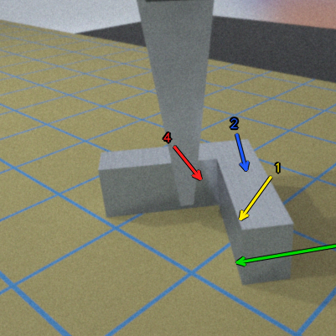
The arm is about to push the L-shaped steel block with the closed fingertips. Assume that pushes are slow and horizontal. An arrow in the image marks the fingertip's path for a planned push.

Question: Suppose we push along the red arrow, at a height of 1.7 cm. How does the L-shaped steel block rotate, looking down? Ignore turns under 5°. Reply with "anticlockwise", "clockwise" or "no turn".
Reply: no turn
